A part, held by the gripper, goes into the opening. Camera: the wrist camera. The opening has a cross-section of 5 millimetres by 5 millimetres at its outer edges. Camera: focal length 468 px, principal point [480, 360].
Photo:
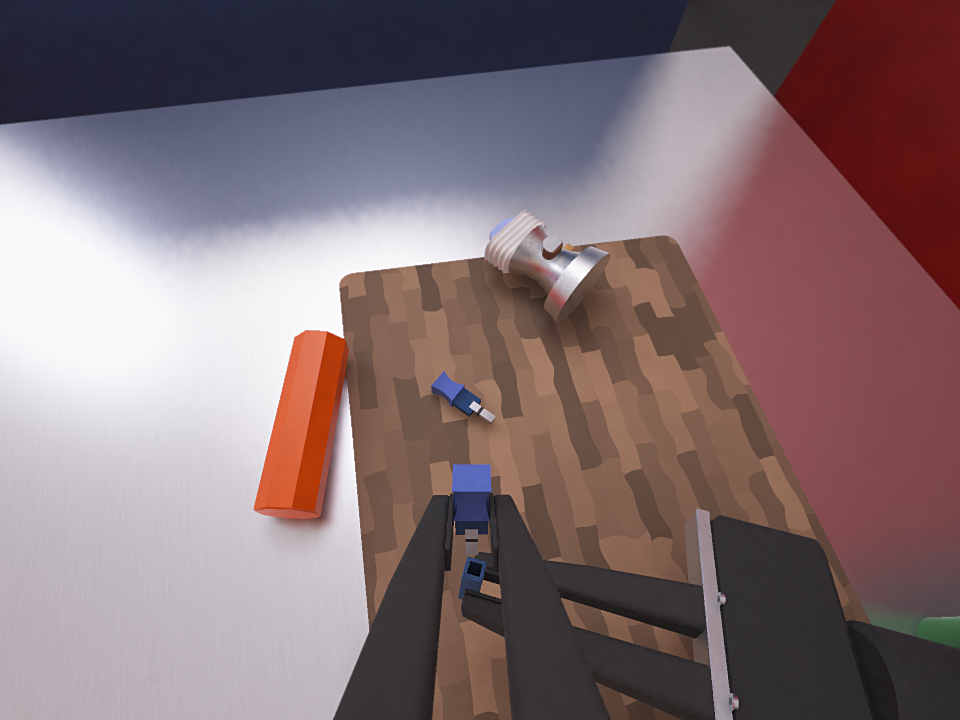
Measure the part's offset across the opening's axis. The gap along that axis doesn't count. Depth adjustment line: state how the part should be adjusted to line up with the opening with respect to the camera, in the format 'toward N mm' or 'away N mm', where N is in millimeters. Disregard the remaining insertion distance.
toward 3 mm
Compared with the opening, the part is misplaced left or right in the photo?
Left
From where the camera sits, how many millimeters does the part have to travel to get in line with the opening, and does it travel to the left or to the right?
3 mm, to the right
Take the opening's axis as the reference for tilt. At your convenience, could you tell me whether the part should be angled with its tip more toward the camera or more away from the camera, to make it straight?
Away
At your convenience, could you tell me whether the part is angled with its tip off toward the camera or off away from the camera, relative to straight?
Toward
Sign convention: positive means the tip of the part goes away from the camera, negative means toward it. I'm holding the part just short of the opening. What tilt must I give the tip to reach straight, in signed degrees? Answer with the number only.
6.1
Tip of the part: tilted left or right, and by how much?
Right by 6.6°
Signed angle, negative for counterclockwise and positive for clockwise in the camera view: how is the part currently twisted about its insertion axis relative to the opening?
-15.2°
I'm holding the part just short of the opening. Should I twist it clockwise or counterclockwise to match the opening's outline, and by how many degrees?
Clockwise, 15.2 degrees.
